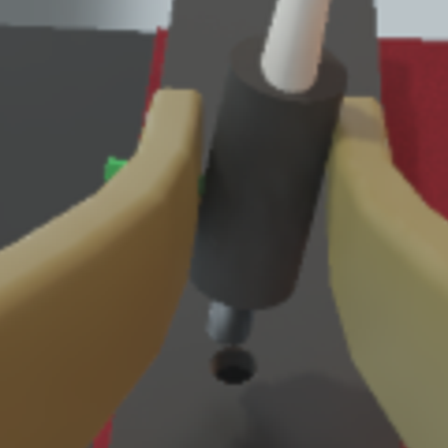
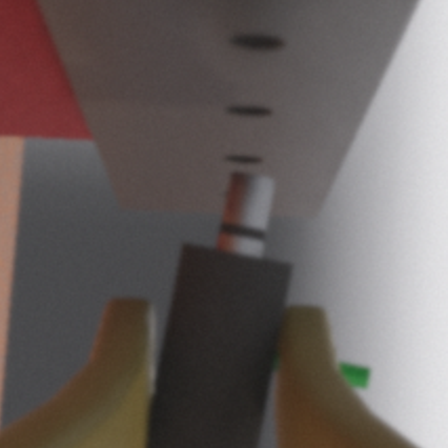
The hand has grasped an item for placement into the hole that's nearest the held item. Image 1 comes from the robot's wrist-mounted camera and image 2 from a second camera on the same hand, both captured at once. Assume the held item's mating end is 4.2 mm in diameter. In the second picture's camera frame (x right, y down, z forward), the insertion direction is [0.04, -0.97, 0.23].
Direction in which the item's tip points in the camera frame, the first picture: [-0.20, 0.89, 0.41]
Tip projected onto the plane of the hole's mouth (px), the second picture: (255, 108)
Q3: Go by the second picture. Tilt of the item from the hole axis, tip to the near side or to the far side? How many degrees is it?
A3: Near side, 7°
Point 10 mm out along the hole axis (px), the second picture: (244, 215)
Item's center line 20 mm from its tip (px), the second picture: (211, 388)
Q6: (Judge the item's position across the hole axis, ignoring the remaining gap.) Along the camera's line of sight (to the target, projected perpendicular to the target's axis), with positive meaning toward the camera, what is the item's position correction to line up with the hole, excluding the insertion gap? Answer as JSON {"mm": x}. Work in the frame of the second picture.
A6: {"mm": -1.3}
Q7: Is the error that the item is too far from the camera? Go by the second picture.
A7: No
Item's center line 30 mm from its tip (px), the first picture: (288, 68)
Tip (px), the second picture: (253, 175)
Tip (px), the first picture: (228, 330)
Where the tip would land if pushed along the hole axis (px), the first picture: (226, 376)
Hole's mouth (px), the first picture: (234, 365)
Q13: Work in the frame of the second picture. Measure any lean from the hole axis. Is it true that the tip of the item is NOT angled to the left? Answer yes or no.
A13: yes
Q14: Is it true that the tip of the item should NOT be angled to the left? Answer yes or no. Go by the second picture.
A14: no
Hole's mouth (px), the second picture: (248, 111)
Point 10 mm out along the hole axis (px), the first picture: (236, 294)
